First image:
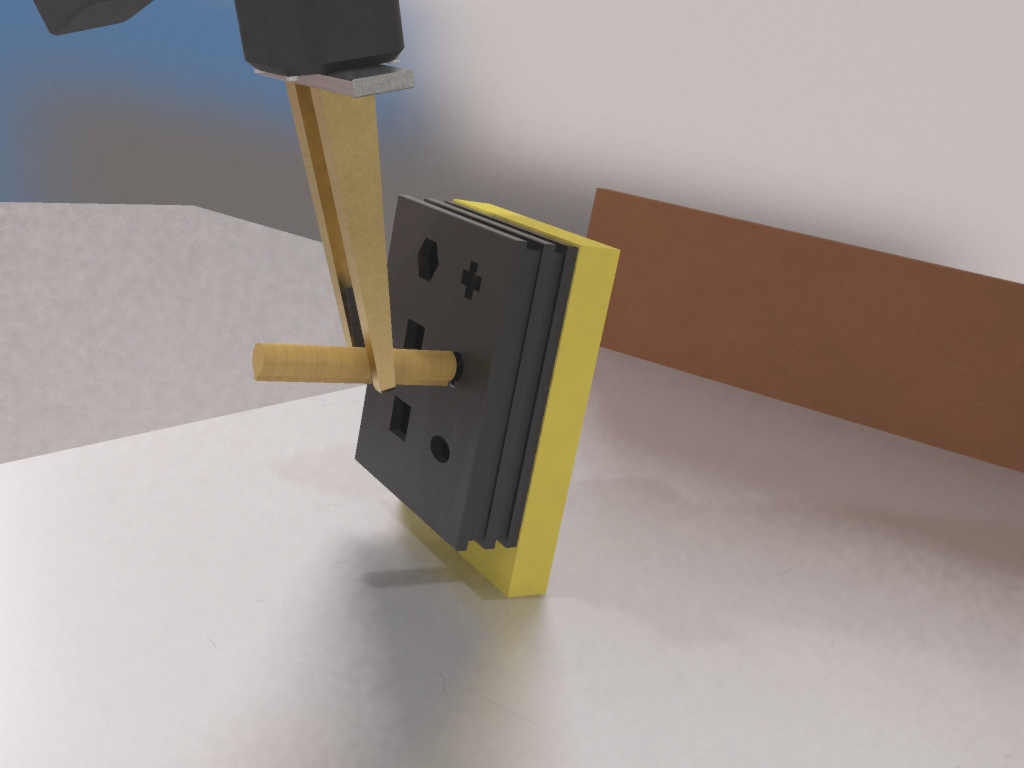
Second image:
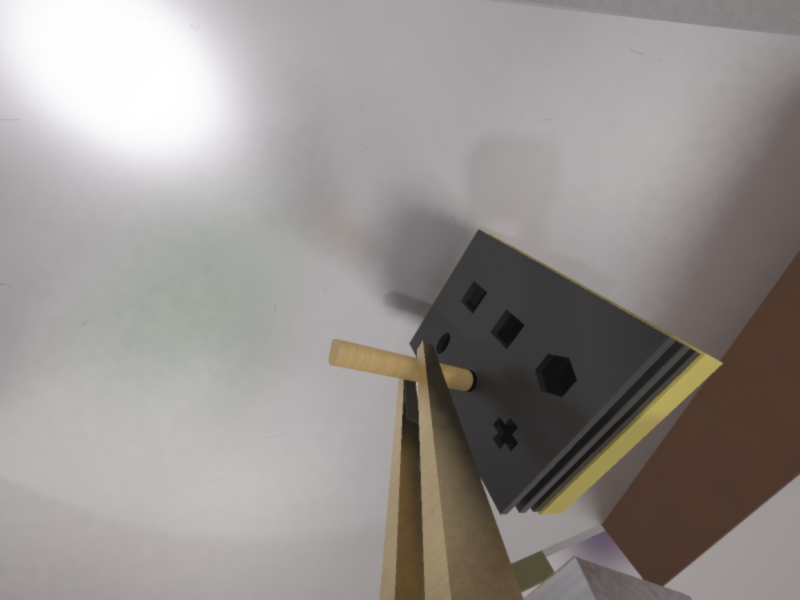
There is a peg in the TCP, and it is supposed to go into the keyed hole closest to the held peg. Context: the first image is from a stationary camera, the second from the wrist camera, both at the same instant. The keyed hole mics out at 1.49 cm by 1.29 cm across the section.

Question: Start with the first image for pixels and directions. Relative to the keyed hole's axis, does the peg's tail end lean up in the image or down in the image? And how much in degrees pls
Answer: 0°

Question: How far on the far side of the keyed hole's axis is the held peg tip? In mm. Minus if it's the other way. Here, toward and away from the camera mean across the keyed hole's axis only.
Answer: 0.0
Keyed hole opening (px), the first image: [455, 366]
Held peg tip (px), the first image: [448, 366]
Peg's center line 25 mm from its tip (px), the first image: [396, 364]
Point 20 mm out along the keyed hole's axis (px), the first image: [413, 364]
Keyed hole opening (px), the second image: [468, 380]
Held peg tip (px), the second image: [465, 380]
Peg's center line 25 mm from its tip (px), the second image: [432, 373]
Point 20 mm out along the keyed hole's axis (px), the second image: [443, 375]
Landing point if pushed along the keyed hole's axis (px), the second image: [468, 380]
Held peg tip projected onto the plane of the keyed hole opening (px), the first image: [455, 366]
